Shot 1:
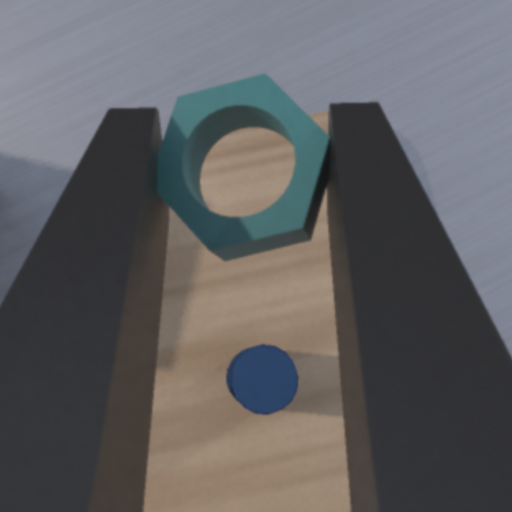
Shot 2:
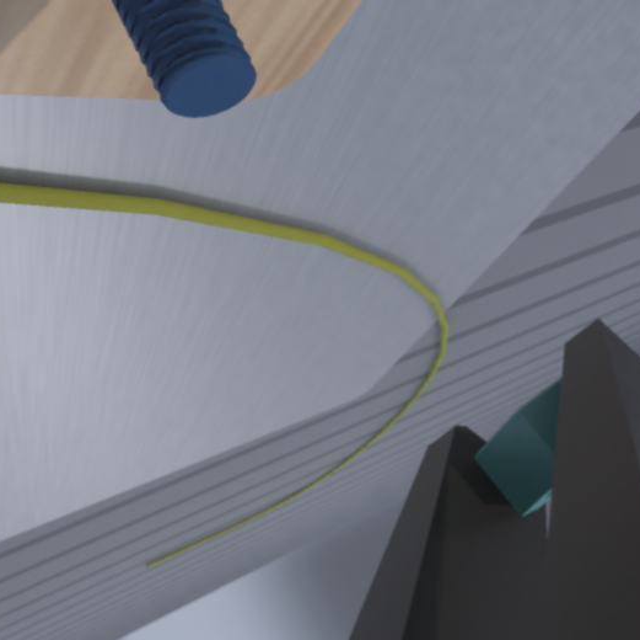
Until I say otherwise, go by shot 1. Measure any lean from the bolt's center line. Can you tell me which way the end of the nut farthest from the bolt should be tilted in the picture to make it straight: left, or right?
Right
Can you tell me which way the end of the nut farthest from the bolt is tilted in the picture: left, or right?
Left
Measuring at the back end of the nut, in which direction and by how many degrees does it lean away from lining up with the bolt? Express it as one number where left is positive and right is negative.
+12°
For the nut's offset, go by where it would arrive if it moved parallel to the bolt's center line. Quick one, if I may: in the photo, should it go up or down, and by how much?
Down, 16.8 mm
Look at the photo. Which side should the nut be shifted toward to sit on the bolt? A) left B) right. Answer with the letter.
B
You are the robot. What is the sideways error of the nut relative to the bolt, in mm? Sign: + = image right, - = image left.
-3.4 mm
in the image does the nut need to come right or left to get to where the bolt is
right
